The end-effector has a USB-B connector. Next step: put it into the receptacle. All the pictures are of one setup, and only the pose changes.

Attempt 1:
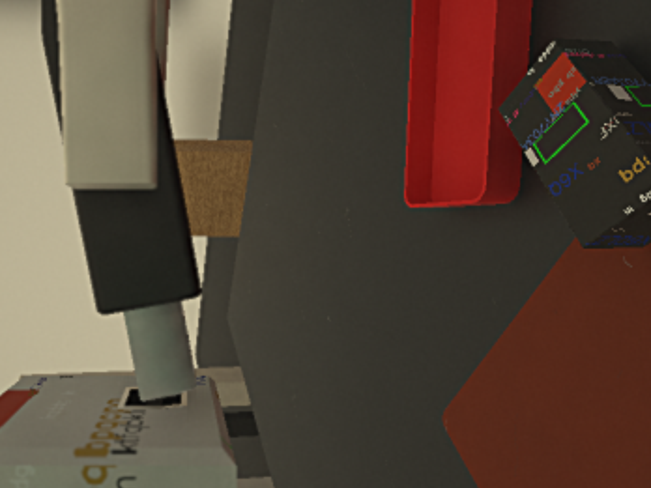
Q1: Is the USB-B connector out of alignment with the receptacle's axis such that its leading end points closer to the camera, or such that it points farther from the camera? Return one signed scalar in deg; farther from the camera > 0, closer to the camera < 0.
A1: 0.2

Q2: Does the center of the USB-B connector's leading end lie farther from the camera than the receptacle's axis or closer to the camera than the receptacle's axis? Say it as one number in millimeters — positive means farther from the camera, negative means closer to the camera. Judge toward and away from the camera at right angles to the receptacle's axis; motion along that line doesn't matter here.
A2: -3.1

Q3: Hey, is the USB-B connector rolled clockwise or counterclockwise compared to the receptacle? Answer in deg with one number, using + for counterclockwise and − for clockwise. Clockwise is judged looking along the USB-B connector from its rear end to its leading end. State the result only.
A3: -0.7

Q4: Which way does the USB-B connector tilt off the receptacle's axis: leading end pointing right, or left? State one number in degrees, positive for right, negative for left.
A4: 10.7
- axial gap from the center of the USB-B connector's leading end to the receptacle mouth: 2.3 mm

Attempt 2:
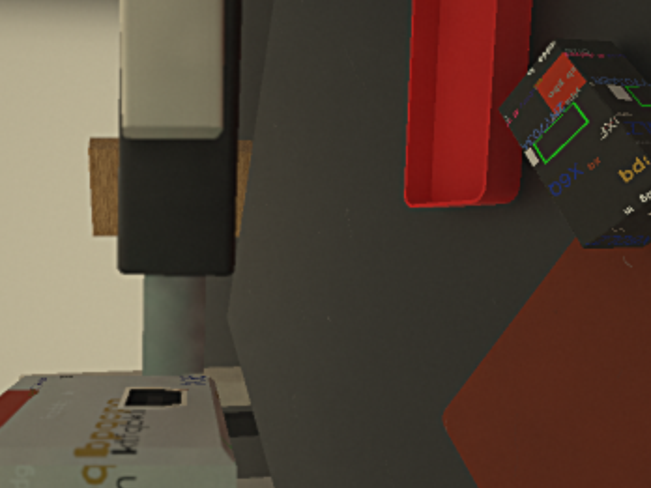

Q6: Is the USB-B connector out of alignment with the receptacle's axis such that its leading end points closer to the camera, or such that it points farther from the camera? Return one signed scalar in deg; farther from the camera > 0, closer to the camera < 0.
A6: 0.6

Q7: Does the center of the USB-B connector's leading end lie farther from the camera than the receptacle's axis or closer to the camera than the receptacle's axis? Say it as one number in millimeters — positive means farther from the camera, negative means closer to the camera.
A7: -8.3

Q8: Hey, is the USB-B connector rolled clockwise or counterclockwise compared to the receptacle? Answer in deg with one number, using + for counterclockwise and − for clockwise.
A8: 4.0

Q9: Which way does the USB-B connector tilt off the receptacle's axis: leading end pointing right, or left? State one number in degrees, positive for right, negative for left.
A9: -1.2
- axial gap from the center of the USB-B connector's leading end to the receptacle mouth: 6.2 mm

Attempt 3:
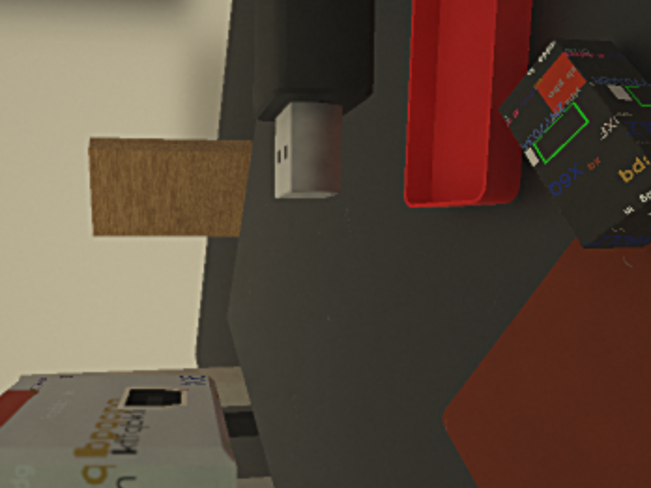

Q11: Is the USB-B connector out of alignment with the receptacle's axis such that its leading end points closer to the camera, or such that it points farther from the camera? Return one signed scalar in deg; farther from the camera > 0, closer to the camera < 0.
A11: 0.0

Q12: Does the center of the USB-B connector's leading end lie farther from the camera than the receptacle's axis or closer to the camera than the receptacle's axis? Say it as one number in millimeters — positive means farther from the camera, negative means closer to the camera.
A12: 3.1

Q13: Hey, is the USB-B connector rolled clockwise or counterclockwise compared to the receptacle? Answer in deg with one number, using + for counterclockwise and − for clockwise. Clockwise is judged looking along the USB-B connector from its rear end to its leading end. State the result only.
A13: 3.8

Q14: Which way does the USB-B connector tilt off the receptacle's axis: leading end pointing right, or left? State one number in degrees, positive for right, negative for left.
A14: 0.0
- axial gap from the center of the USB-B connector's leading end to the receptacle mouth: 28.6 mm

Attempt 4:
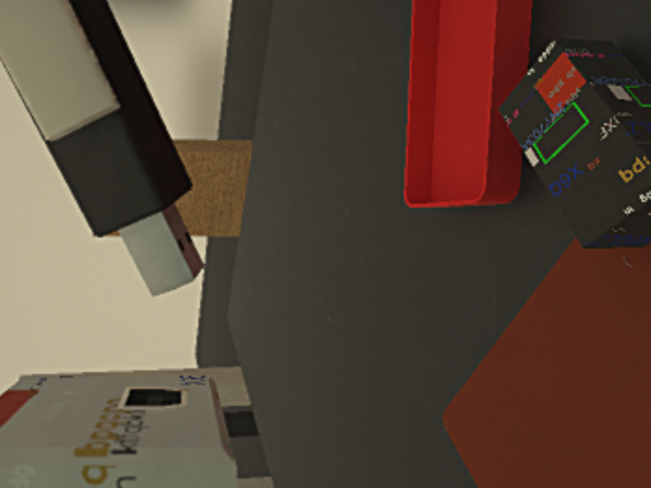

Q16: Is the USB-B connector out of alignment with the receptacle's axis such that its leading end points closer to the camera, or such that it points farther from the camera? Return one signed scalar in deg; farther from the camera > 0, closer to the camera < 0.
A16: 11.5

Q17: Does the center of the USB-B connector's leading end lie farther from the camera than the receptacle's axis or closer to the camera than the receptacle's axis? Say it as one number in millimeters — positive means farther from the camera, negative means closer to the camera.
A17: 9.2

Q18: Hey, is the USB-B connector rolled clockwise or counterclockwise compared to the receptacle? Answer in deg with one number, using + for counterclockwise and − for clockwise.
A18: -23.4

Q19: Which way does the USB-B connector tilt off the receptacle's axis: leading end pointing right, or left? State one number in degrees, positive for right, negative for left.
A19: 25.9
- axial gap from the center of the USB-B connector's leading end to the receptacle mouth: 16.1 mm

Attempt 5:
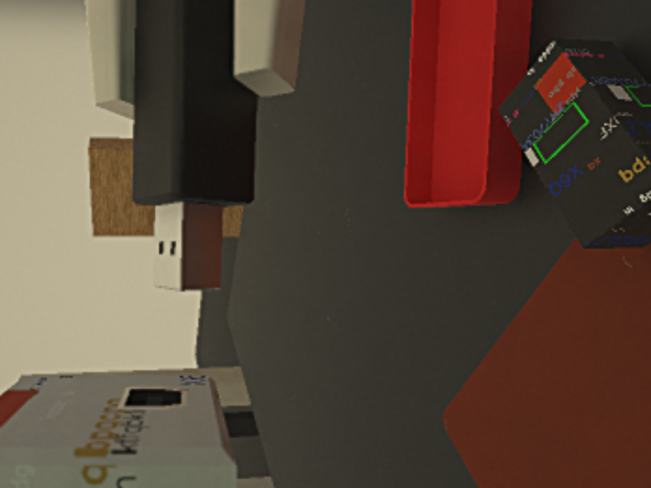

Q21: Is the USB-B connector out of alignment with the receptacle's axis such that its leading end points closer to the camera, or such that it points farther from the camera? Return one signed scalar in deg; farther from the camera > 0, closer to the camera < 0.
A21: 0.1

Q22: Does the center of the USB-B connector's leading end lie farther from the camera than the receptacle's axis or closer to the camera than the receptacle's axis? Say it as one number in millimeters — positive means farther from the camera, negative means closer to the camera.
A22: 1.2

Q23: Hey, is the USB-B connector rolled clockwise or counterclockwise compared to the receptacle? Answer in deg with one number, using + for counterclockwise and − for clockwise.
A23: 29.7

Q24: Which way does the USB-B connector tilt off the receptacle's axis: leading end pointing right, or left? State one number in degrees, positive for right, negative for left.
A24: -1.4
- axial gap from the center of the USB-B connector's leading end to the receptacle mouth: 15.4 mm
